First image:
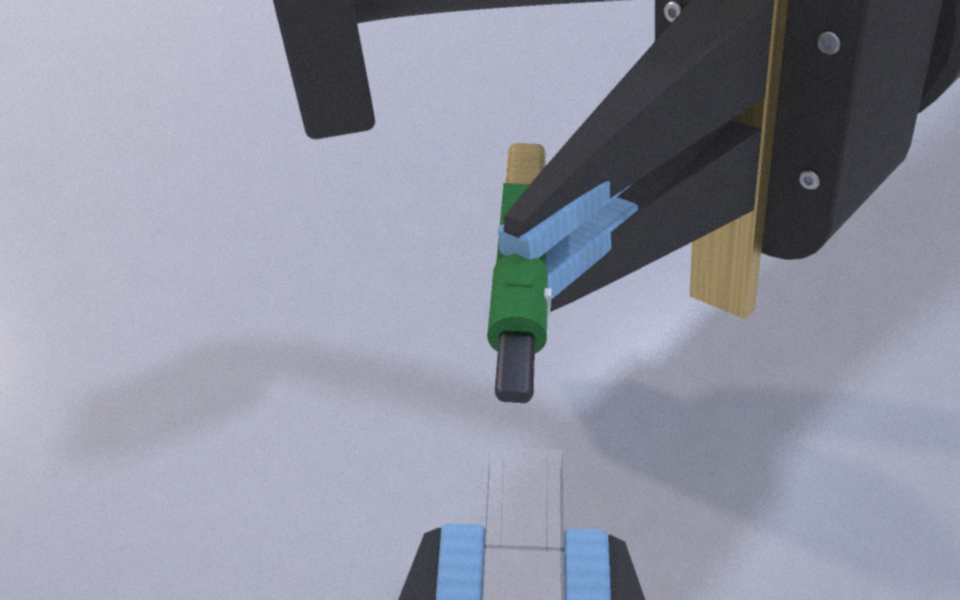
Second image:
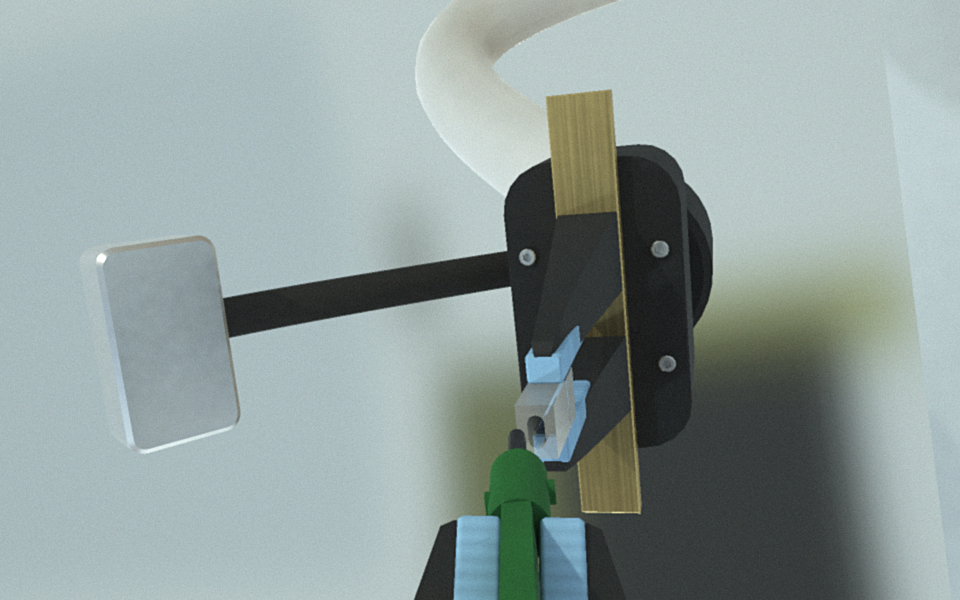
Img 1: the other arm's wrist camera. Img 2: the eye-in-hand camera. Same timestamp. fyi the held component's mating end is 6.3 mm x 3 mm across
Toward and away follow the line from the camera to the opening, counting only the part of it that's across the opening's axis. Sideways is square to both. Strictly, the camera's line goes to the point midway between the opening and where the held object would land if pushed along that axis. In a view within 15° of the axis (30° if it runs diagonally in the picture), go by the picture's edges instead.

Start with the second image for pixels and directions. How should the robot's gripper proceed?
Tilt the held component's back end 11° left and 5° away from the camera, pivoting on its leading end. Move the held component 2.1 mm right and 1.2 mm away from the camera. Then push it straight in.
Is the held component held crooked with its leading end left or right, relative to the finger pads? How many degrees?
0°
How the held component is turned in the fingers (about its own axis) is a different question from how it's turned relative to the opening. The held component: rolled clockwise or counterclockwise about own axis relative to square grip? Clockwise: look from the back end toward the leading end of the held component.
counterclockwise
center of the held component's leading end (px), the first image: (513, 397)
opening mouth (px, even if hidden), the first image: (525, 460)
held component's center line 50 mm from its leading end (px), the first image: (523, 220)
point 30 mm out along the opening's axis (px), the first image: (528, 305)
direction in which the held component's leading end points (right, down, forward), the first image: [-0.07, 0.63, -0.77]
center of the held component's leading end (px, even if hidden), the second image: (517, 443)
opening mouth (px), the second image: (536, 432)
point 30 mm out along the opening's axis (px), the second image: (501, 502)
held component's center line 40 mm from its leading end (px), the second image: (520, 558)
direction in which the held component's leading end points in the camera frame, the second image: [0.03, -0.24, 0.97]
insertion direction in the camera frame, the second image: [0.25, -0.24, 0.94]
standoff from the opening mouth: 10.4 mm
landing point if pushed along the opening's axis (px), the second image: (529, 422)
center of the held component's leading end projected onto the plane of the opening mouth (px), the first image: (512, 455)
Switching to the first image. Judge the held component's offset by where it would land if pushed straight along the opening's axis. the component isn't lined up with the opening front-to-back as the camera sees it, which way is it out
forward, toward the camera
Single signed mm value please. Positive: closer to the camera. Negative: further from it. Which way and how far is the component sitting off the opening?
1.3
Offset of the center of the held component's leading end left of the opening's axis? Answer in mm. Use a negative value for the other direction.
2.1
